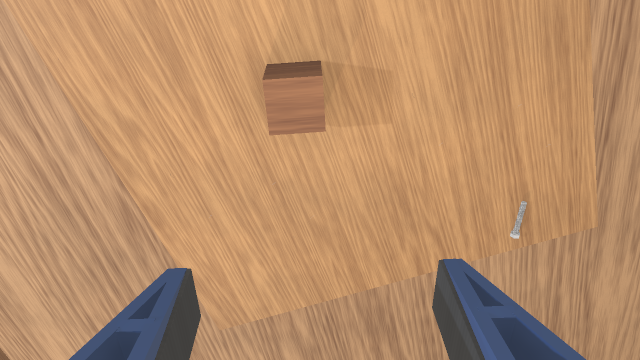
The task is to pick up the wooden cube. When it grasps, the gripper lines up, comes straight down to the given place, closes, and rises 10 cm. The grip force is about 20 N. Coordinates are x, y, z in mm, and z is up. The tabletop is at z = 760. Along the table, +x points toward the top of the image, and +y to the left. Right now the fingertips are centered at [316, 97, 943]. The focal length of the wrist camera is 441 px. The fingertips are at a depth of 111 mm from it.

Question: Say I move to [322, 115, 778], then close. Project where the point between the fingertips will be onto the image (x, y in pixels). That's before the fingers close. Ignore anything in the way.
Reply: [276, 78]

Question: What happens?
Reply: It's held firmly, and lifts cleanly.
